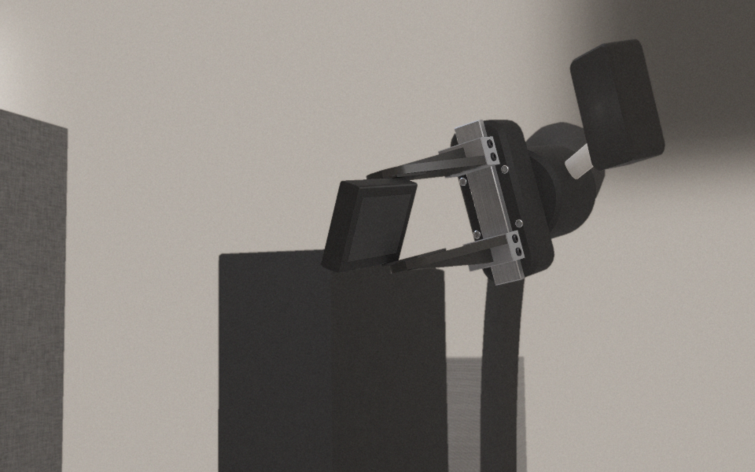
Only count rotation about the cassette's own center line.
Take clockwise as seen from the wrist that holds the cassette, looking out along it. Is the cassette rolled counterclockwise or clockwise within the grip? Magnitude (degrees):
31.8° counterclockwise
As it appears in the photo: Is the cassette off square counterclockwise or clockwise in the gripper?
clockwise
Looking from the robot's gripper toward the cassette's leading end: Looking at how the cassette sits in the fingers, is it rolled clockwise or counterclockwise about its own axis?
counterclockwise
